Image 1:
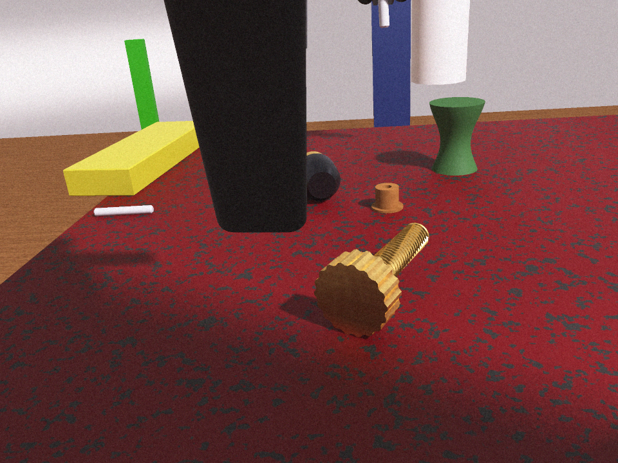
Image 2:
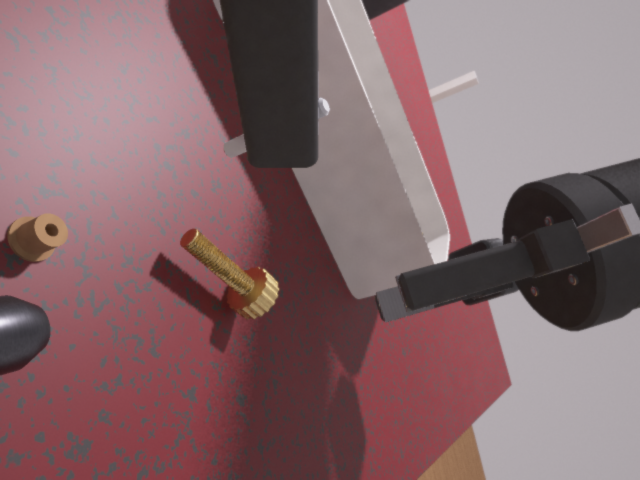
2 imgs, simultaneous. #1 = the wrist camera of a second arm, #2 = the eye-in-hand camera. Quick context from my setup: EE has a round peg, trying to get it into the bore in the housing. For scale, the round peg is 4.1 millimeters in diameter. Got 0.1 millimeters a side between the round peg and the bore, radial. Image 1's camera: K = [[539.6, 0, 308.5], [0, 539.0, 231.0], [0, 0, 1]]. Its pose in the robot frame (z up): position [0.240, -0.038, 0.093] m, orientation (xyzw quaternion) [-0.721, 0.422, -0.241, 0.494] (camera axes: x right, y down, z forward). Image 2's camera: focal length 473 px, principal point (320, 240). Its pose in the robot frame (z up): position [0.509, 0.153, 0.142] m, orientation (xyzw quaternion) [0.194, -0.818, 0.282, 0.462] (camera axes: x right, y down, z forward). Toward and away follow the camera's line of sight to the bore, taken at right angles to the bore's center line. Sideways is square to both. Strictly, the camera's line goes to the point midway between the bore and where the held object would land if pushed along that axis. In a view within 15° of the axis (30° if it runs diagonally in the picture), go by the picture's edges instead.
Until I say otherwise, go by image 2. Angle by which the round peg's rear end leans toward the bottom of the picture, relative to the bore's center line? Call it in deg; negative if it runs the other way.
0
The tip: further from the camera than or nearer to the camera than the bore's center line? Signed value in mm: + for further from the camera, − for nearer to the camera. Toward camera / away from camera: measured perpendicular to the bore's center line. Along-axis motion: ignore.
0
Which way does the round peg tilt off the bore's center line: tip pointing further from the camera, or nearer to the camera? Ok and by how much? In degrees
4° further
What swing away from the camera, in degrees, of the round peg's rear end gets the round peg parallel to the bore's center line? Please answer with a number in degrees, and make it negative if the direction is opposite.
4
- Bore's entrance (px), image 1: (386, 186)
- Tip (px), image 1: (384, 27)
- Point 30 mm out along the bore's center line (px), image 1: (386, 121)
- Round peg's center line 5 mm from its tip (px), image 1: (383, 14)
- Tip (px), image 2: (227, 151)
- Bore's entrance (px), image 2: (51, 230)
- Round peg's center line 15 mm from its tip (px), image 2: (274, 129)
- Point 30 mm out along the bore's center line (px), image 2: (118, 199)
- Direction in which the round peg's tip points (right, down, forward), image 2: [-0.84, 0.26, 0.48]
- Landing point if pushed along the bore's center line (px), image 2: (53, 231)
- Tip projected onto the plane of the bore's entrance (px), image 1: (386, 187)
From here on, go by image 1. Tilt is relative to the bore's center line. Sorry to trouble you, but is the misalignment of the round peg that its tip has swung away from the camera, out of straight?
No
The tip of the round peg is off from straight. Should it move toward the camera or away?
away
